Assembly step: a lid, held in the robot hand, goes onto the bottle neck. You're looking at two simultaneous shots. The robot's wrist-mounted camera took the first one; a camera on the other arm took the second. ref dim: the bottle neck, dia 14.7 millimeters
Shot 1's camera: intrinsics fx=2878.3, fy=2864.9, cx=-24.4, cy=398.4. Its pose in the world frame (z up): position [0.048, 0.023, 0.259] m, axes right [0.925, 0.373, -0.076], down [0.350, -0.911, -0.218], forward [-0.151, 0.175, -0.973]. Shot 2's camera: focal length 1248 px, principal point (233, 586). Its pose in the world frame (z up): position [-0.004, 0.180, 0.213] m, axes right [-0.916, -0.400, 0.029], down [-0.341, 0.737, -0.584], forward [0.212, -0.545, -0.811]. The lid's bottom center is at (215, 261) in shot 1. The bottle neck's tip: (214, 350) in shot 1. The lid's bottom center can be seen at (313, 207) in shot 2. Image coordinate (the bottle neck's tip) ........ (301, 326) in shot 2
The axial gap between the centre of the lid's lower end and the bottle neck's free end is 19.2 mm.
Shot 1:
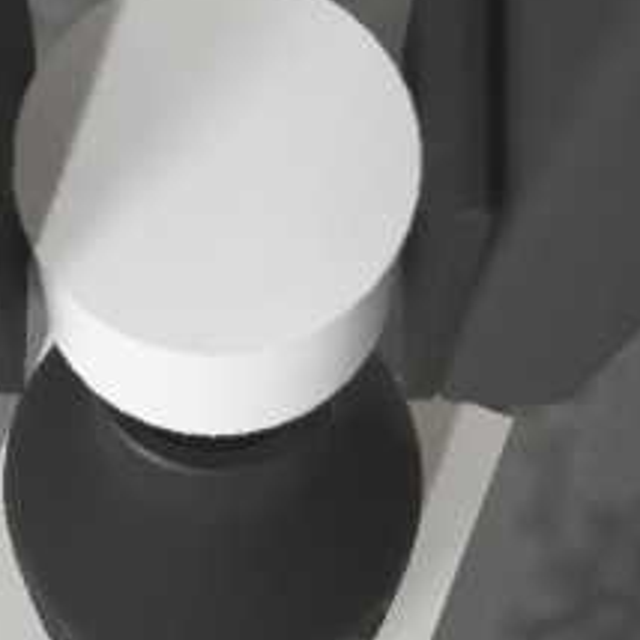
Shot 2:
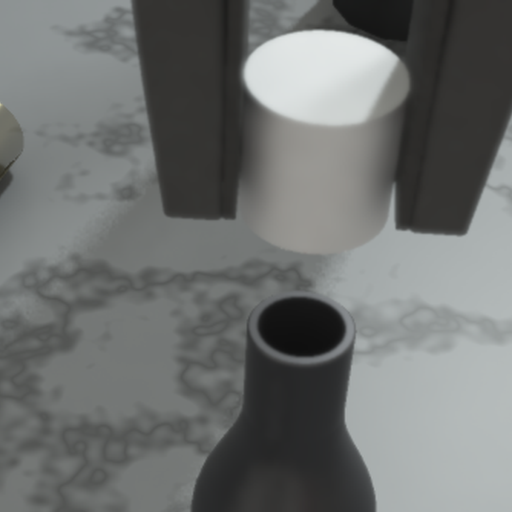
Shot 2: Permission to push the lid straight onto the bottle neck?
Yes. It's lined up and straight, so guide it straight on.
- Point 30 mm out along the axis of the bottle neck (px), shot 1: (216, 200)
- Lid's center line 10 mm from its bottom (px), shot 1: (215, 205)
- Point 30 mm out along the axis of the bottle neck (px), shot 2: (321, 129)
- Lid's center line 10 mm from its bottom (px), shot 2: (321, 134)
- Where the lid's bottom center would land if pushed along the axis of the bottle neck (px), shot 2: (301, 326)
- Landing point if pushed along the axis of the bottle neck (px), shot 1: (214, 350)
